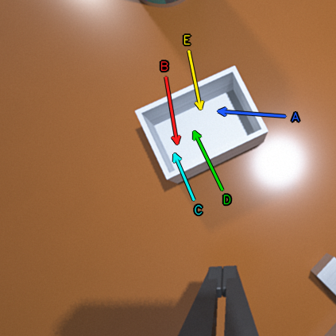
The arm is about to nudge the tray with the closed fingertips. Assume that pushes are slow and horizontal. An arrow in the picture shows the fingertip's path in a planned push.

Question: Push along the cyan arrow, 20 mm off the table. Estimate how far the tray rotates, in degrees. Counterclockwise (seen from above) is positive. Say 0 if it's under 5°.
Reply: -20
